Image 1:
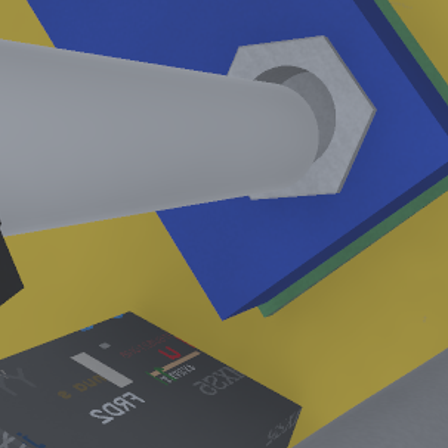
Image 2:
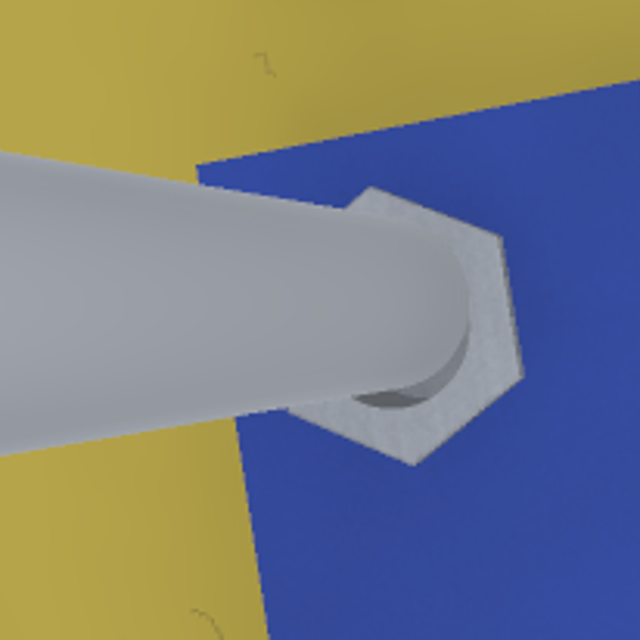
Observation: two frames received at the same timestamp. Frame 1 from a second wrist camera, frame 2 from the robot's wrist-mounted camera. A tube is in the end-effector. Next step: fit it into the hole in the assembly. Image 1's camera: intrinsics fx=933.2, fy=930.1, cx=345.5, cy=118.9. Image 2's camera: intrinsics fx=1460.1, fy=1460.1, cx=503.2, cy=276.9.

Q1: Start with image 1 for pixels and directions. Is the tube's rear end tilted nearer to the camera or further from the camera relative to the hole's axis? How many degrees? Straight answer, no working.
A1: 3 degrees nearer
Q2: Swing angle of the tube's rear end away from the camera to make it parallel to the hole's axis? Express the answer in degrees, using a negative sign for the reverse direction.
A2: +3
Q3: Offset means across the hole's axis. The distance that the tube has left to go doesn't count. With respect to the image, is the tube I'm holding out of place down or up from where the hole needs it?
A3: down
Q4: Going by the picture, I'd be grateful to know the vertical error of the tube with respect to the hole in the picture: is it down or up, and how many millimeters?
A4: Down, 3 mm
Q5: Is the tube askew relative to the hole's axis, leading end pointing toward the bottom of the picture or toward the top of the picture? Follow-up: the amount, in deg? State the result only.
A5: 0 degrees
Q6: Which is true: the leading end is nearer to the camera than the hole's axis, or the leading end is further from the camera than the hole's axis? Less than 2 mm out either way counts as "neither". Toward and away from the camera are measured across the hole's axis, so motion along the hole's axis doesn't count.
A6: neither
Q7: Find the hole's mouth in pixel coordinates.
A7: [285, 118]
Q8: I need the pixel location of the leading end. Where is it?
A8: [266, 137]
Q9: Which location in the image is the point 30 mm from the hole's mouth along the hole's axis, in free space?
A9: [212, 113]
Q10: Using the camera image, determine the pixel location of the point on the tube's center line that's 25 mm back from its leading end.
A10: [208, 137]
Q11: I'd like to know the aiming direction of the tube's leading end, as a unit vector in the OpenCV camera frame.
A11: [0.26, 0.02, 0.96]
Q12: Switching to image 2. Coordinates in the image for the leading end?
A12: [387, 303]
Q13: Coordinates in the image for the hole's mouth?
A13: [390, 326]
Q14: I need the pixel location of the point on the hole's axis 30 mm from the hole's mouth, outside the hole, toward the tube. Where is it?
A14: [295, 339]
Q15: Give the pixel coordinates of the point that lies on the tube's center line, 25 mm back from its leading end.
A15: [297, 303]
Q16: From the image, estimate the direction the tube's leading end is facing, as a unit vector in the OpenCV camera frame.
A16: [0.26, 0.02, 0.96]
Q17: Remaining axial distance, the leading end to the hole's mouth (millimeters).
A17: 7 mm
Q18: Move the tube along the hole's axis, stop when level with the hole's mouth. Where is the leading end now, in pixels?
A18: [407, 301]
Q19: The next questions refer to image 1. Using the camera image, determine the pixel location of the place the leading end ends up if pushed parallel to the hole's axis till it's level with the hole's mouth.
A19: [282, 137]
